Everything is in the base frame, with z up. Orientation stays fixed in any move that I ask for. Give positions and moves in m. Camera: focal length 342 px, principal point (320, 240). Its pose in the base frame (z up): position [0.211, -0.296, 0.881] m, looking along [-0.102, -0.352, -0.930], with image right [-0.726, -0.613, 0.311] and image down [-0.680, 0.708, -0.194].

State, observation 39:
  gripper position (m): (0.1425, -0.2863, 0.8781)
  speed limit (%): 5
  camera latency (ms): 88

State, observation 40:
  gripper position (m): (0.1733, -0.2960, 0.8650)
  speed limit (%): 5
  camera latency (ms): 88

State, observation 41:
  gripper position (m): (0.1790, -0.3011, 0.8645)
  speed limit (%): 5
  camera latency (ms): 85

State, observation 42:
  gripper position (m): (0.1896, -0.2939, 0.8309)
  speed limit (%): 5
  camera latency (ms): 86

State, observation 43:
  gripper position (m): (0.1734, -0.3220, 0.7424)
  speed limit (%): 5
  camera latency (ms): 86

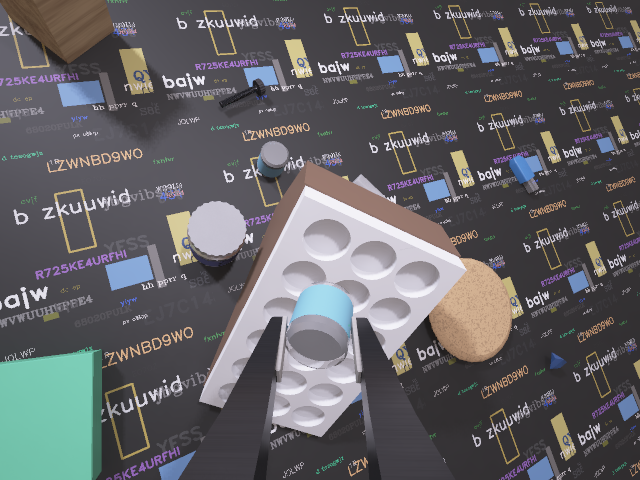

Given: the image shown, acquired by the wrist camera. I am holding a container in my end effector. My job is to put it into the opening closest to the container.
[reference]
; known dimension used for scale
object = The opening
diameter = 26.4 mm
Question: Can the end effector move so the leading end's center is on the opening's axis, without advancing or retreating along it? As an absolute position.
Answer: (0.1779, -0.3256, 0.7473)
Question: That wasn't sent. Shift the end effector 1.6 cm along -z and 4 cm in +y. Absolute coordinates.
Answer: (0.1734, -0.2820, 0.7264)
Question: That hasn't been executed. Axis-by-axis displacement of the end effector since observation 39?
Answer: (0.0309, -0.0357, -0.1357)
